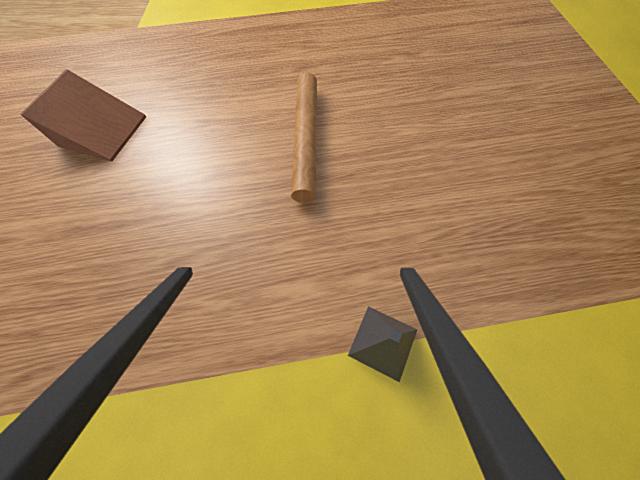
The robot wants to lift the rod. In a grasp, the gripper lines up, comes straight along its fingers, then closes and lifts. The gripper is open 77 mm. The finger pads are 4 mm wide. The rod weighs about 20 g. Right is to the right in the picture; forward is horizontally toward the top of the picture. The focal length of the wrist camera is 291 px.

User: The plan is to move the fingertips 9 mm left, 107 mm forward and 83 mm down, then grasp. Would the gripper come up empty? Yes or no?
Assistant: No

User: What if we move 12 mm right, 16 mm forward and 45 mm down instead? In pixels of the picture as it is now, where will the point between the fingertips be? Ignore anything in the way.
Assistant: (326, 268)

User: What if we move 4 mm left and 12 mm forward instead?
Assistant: (285, 241)
